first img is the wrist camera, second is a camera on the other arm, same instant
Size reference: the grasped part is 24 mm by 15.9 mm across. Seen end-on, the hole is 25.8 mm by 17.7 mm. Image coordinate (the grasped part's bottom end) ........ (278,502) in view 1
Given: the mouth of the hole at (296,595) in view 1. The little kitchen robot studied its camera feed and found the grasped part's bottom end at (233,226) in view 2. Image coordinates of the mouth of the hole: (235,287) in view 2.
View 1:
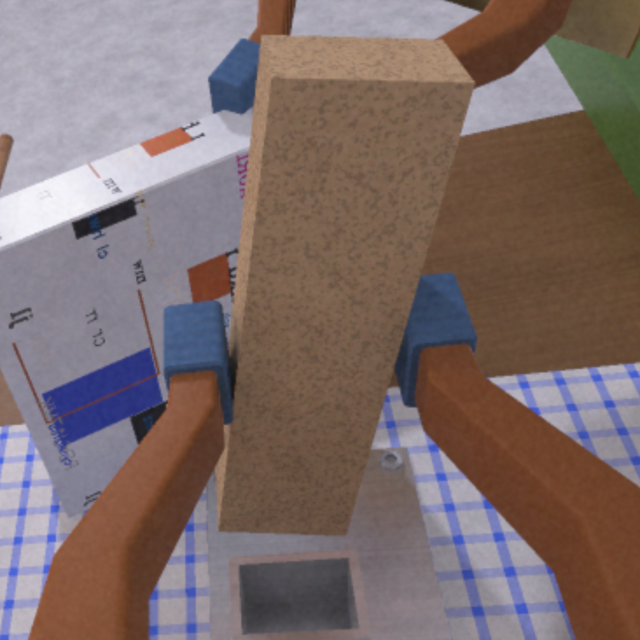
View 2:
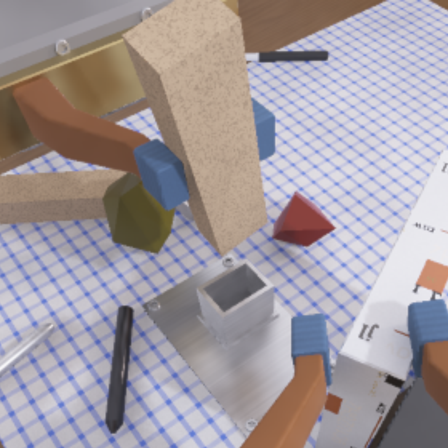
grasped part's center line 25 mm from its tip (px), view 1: (296,407)
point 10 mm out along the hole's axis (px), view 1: (294,574)
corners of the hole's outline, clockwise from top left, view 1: (238,564), (348,557), (359,628), (242,634)
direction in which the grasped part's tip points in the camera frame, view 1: [-0.01, 0.75, 0.66]
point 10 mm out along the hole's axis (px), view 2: (233,273)
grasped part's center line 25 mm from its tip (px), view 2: (223,187)
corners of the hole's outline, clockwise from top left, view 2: (202,288), (245,263), (267,285), (223,312)
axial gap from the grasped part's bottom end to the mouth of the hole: 38 mm
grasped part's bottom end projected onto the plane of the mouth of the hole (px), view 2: (239,285)
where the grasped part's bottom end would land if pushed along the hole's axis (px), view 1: (286,594)
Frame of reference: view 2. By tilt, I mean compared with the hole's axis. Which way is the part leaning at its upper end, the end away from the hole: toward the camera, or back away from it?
Toward the camera
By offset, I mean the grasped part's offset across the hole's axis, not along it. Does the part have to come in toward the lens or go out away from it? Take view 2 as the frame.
in
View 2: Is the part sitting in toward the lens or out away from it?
out
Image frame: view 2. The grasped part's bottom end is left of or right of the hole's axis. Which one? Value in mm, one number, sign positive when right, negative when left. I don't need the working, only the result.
2
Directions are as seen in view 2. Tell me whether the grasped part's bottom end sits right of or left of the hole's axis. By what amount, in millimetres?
2 mm right
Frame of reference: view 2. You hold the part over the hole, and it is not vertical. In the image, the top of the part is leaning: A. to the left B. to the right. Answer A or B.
A
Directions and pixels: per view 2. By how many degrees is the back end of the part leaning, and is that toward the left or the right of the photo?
5°, toward the left.
